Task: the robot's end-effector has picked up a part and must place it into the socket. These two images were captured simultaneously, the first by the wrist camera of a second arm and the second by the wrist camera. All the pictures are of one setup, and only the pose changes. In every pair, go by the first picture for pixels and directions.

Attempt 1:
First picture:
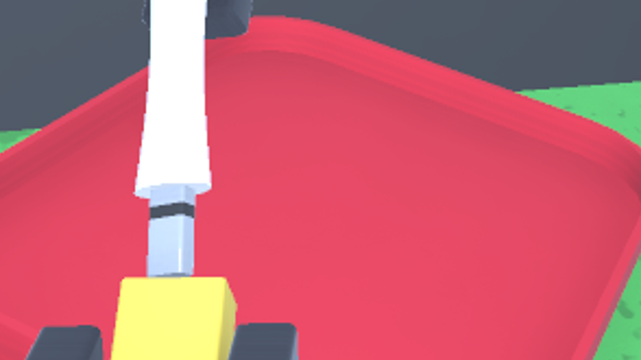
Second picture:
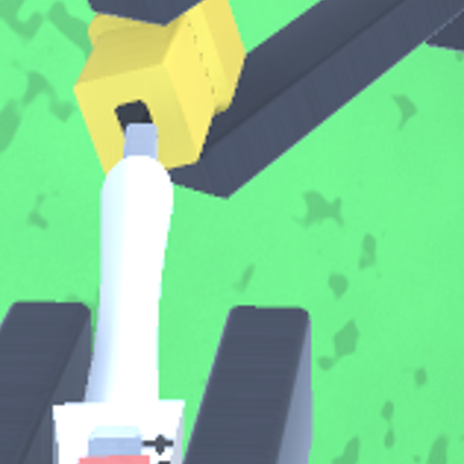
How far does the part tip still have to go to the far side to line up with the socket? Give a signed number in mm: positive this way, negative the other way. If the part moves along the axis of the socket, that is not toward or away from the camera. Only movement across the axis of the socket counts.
0

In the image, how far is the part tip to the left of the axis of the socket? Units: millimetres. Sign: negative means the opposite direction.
1
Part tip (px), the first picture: (170, 276)
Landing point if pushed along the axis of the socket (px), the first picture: (168, 291)

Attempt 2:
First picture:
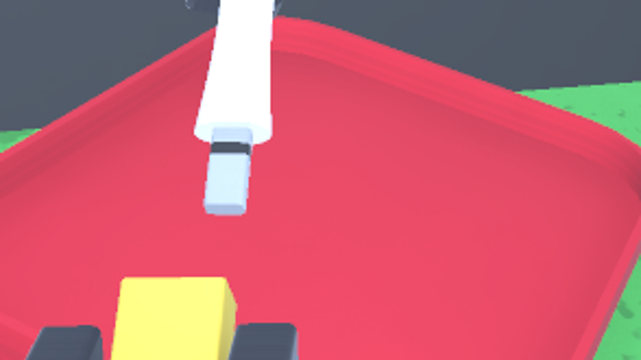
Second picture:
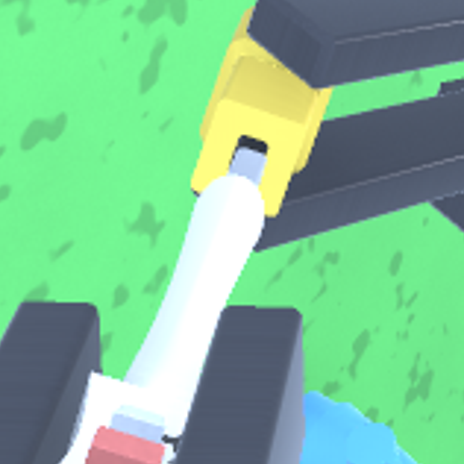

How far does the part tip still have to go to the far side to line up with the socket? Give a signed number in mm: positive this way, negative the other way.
1

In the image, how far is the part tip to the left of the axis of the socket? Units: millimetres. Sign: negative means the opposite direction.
-4
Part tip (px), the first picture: (224, 209)
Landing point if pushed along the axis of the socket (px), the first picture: (216, 291)

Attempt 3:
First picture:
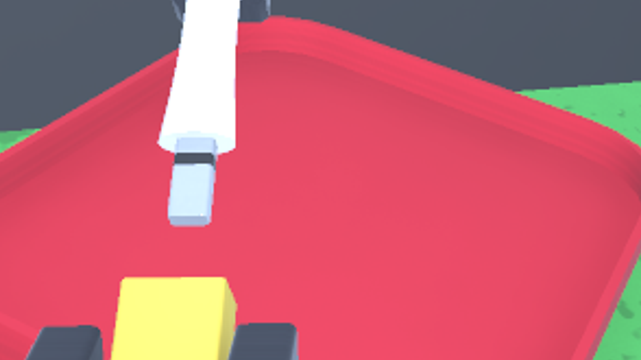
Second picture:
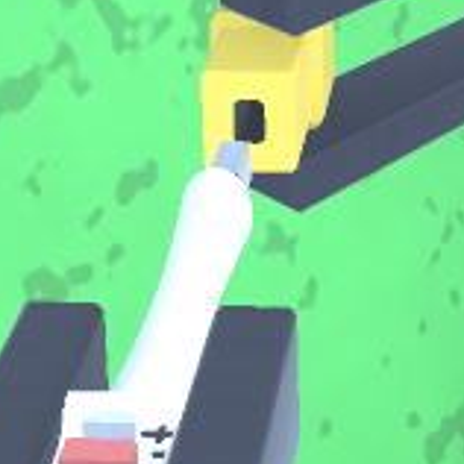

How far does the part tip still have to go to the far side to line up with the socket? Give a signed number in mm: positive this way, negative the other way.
0

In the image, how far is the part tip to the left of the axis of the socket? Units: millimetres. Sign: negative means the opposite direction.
0
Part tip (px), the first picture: (188, 220)
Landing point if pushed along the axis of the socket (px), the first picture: (180, 293)

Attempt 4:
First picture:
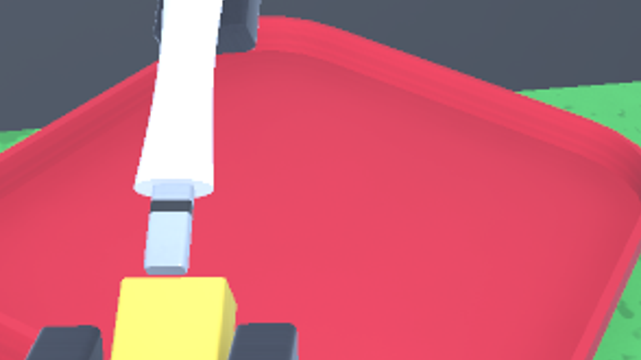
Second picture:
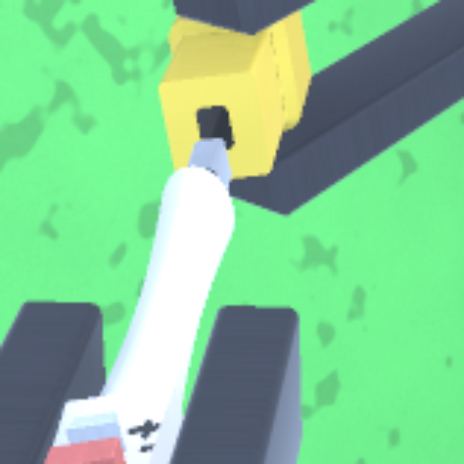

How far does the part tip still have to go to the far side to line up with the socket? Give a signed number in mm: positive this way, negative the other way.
-1

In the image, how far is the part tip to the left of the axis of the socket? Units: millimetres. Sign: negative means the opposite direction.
2
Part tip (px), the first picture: (165, 270)
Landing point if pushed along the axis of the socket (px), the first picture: (162, 293)

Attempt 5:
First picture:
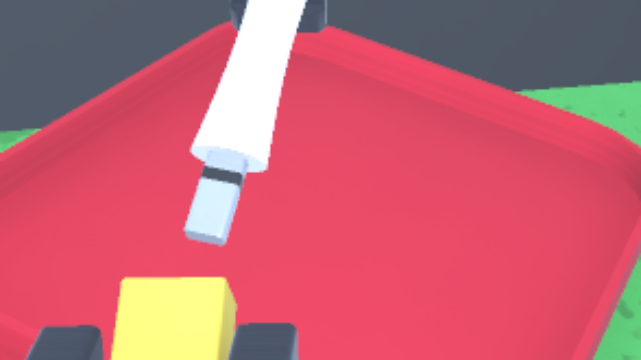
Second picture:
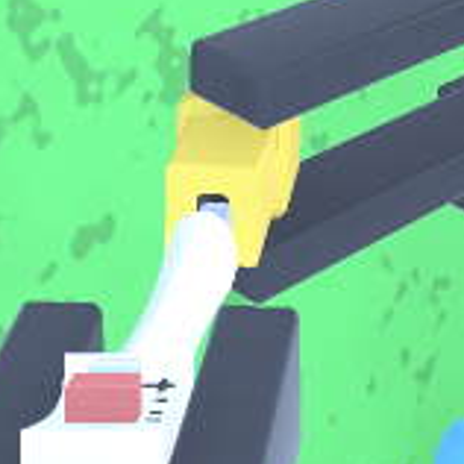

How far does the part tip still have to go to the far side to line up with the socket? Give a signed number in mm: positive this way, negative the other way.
2

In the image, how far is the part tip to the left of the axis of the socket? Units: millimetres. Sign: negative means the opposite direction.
-2
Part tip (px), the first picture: (204, 237)
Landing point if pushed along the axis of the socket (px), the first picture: (199, 288)
